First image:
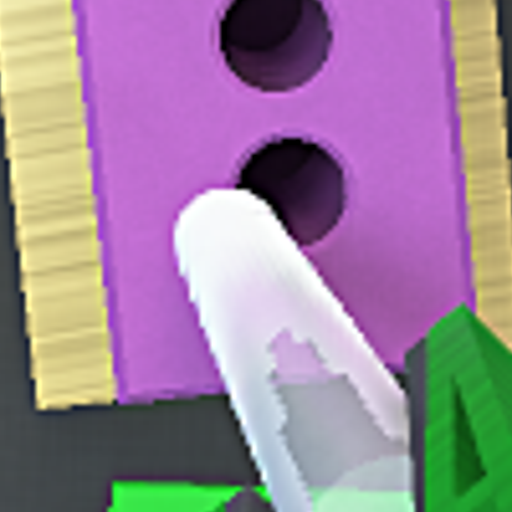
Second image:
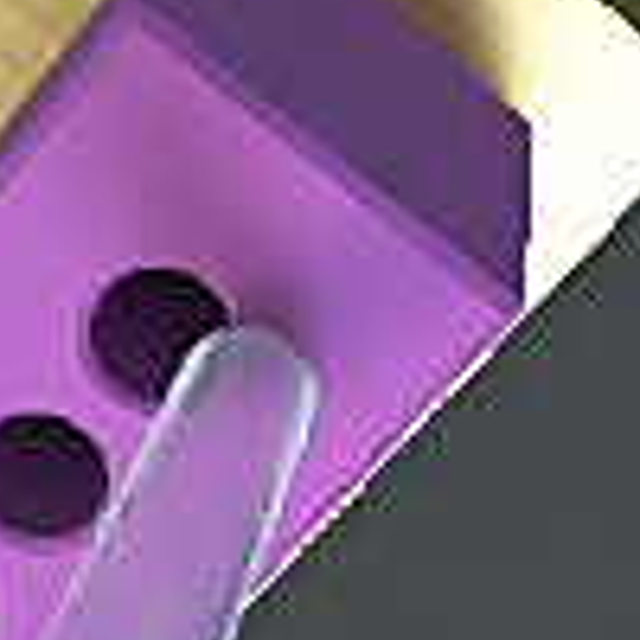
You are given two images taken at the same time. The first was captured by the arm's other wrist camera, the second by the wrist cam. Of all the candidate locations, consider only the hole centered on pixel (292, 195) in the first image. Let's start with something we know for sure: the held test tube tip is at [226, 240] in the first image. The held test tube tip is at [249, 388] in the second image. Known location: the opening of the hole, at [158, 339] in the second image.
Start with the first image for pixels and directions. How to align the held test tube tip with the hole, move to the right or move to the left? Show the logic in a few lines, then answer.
Leading end at [226, 240], hole at [292, 195]
Gap along the axis ≈ 4.8 mm
Pushed straight in, it lands at [225, 232]
Its miss has a component of 67.2 px to the left
Scale that way ≈ 8.76 px/mm
Offset = 67.2 / 8.76 = 7.7 mm
Answer: right

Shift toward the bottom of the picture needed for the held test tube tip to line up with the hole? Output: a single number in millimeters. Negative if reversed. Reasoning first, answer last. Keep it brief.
Leading end at [226, 240], hole at [292, 195]
Gap along the axis ≈ 4.8 mm
Pushed straight in, it lands at [225, 232]
Its miss has a component of 36.0 px toward the bottom of the picture
Scale that way ≈ 8.64 px/mm
Offset = 36.0 / 8.64 = 4.2 mm
Answer: -4.2

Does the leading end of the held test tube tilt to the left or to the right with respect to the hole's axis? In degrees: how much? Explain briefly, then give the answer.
Leading end at [226, 240]
50 mm back along its center line: [281, 340]
If it were straight, that would be at [245, 346]
The difference has a component of 35.6 px to the right
At about 11.34 px/mm, that's 35.6 / 11.34 = 3.1 mm
Its tail end leans asin(3.1 / 50) = 4° that way, so its leading end points to the left
Answer: 4° left
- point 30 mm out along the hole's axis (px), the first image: [311, 244]
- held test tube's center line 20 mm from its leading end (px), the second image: [210, 477]
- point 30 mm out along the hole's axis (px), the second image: [107, 482]
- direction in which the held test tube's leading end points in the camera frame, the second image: [0.26, -0.39, 0.88]
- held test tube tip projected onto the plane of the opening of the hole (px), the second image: [254, 367]
